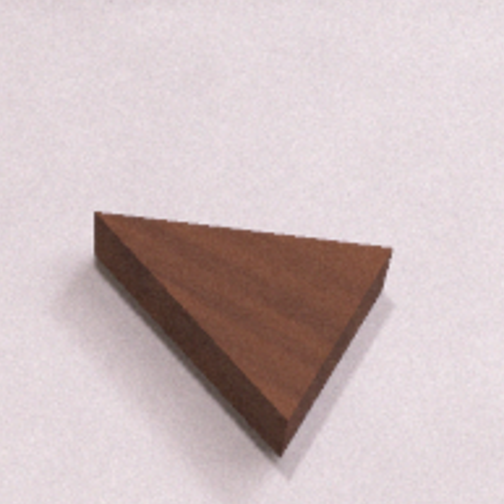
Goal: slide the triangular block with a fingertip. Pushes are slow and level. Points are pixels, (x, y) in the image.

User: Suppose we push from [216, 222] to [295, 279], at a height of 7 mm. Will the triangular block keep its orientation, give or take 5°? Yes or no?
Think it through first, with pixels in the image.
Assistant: In the image, it goes mostly right.
The center of mass is at [254, 312]. Projected to the push's height, it's at [252, 322].
The push's line passes above the center of mass.
Pushing right, above the center of mass, turns it clockwise.
Answer: No
